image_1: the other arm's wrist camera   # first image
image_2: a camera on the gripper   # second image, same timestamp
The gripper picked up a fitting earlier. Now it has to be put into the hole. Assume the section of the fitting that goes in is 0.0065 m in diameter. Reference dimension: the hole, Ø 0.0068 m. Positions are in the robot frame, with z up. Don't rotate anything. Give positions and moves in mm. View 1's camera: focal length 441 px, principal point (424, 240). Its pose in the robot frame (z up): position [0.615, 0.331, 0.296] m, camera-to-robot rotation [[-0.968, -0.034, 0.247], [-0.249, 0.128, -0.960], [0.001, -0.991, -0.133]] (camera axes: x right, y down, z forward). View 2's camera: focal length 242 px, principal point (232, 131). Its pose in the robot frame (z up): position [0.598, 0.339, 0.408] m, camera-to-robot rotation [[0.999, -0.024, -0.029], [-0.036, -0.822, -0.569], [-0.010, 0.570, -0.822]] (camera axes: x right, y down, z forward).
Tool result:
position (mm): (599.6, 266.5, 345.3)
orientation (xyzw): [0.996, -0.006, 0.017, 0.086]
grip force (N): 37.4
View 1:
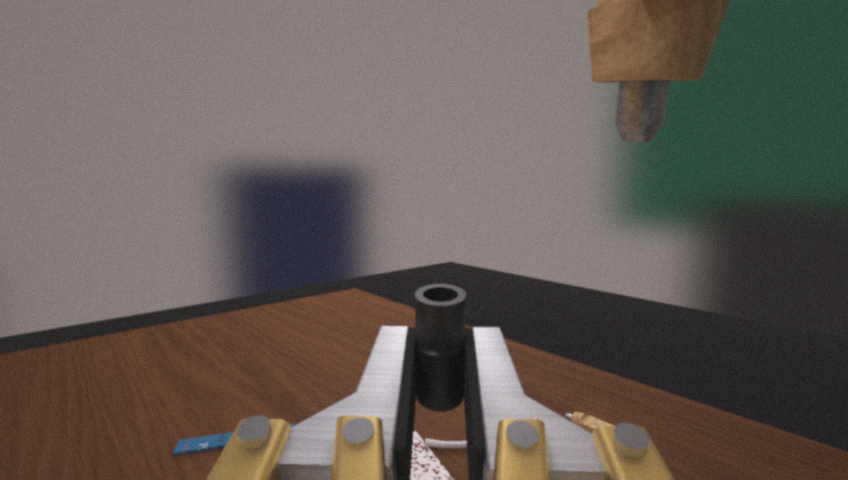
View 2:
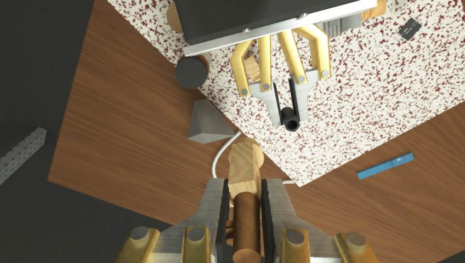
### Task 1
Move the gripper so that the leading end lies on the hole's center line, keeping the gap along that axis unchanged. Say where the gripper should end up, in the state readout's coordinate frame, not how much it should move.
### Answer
(629.9, 263.8, 346.9)
